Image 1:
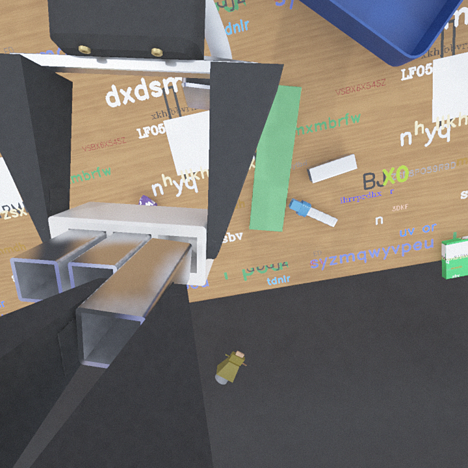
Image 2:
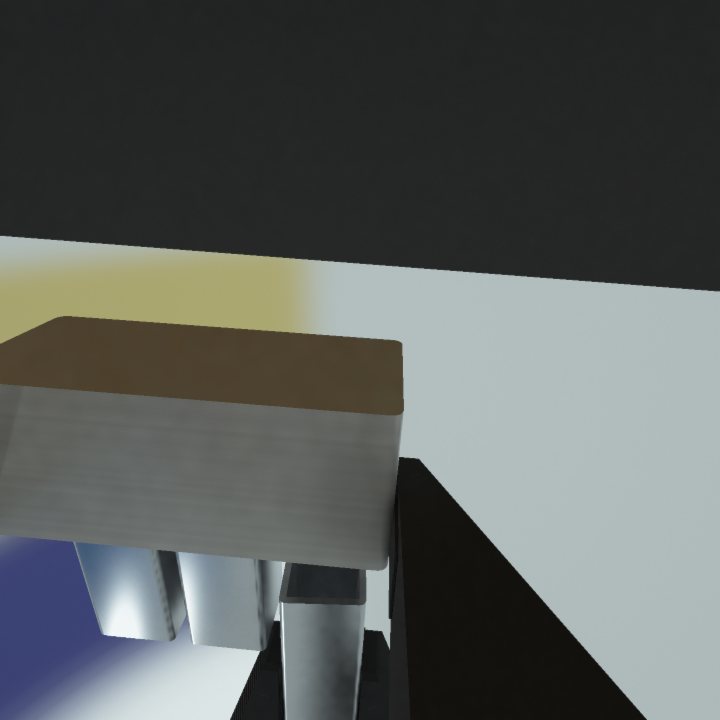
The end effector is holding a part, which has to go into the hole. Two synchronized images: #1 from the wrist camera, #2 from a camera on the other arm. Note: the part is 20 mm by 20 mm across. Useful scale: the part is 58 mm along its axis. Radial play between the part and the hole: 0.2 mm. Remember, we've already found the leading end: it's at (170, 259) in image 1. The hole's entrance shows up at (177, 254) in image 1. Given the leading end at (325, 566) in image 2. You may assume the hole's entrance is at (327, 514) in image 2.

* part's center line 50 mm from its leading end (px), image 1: (124, 324)
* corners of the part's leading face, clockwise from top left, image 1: (150, 237), (192, 243), (189, 281), (149, 275)
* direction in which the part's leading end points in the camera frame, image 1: [0.07, -0.32, 0.95]
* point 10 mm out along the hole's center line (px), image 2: (327, 545)
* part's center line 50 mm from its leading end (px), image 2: (323, 687)
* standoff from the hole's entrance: 14.1 mm
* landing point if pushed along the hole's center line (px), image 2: (326, 523)
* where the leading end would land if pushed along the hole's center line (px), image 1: (177, 249)

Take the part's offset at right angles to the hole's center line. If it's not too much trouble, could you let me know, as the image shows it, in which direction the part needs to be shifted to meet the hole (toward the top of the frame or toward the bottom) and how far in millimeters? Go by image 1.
Toward the bottom of the frame, 2.9 mm

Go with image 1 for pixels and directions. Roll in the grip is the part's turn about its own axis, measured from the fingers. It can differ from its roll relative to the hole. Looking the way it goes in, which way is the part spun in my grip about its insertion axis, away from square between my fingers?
Clockwise

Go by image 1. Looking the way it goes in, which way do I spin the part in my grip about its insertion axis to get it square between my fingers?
Counterclockwise

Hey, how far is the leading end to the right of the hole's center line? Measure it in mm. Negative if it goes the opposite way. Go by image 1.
+0.2

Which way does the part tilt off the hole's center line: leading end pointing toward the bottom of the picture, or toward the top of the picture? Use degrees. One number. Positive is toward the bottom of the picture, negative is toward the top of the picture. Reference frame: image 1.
0

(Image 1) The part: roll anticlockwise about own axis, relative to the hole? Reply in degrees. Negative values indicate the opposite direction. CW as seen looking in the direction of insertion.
-4

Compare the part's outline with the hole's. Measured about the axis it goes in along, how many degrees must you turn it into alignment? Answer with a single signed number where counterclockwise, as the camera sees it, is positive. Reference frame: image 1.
+4 degrees

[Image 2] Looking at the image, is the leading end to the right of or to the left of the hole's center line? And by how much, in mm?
left, 0.3 mm

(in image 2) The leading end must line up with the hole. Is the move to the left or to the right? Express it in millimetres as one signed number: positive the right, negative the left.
+0.3

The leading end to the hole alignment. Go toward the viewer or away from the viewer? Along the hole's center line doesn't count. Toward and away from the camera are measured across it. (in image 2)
away

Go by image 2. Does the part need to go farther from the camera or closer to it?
Farther from the camera, by 2.9 mm.
